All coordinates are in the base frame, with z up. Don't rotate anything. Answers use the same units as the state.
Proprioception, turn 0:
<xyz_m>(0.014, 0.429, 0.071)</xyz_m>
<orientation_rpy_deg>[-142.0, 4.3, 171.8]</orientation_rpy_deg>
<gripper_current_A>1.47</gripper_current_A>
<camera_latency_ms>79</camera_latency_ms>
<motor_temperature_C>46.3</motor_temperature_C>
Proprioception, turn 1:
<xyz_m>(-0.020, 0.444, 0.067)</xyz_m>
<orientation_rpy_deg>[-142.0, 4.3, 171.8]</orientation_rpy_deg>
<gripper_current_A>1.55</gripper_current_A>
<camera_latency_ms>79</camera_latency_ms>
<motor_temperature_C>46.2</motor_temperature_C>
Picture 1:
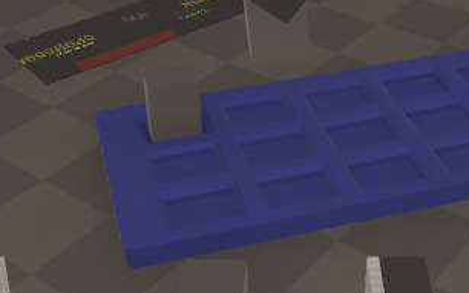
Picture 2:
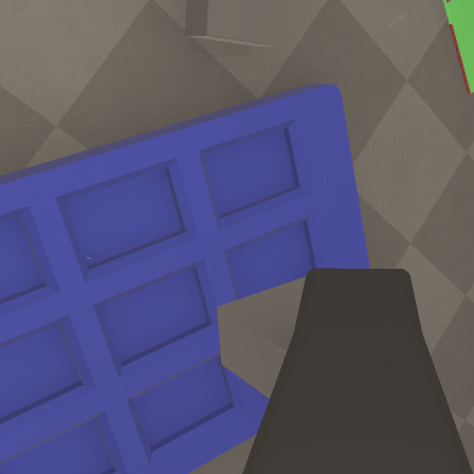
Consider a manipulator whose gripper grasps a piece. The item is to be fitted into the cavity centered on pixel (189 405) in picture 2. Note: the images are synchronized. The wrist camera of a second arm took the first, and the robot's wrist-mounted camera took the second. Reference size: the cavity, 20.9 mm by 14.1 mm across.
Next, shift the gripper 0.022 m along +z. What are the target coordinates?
(-0.020, 0.444, 0.089)
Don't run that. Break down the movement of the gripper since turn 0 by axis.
(-0.034, 0.015, -0.004)
